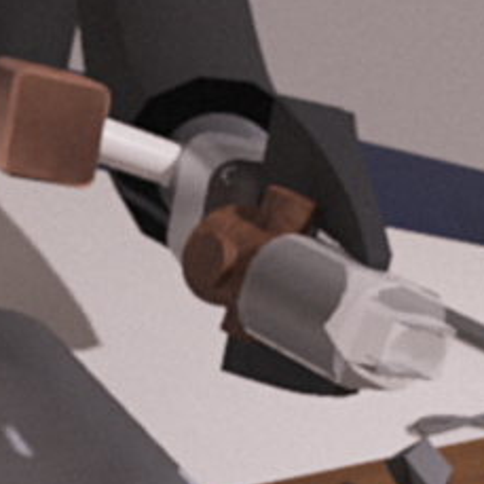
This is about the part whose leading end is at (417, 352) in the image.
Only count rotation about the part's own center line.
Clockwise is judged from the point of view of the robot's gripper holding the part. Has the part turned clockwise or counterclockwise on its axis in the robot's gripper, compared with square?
counterclockwise

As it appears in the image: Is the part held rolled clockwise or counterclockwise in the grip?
clockwise
